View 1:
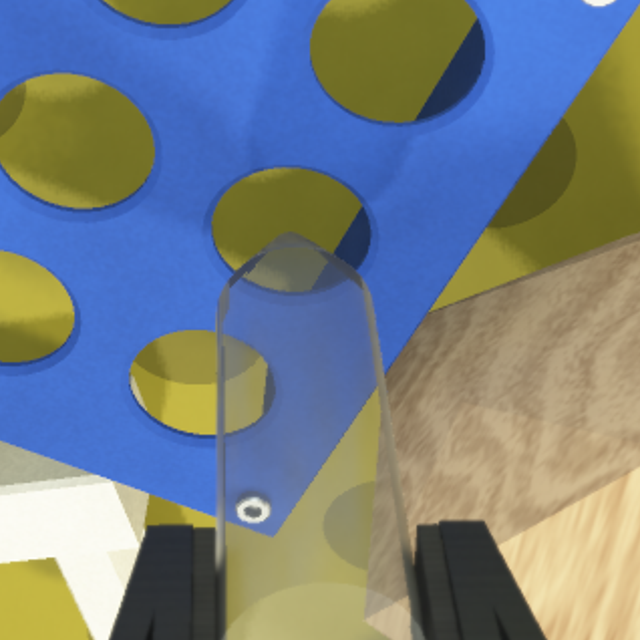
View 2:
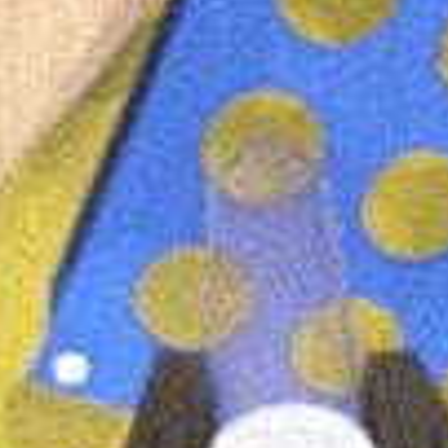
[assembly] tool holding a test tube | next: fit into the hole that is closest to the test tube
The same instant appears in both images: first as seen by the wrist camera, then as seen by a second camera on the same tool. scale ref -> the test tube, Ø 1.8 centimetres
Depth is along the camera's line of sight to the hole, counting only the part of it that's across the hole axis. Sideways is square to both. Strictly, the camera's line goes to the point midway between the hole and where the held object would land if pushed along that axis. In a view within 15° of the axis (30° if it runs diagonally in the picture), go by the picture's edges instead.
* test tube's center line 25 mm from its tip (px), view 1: (298, 358)
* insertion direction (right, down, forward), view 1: [0.06, -0.68, 0.74]
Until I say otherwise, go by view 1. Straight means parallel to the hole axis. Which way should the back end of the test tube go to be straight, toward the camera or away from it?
Away from the camera, by 9°.
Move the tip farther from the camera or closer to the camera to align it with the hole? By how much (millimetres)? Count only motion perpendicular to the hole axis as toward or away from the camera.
1 mm closer
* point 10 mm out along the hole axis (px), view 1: (285, 289)
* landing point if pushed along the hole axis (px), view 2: (265, 143)
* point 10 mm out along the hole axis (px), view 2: (274, 173)
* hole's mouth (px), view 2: (265, 150)
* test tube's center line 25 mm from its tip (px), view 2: (272, 231)
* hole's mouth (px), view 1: (290, 237)
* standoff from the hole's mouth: 1 mm
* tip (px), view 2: (265, 145)
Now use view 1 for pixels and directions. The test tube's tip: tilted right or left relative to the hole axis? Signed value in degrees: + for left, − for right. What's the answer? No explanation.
5
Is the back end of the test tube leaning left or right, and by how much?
Right, 5°
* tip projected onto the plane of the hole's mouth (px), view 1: (290, 245)
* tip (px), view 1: (289, 248)
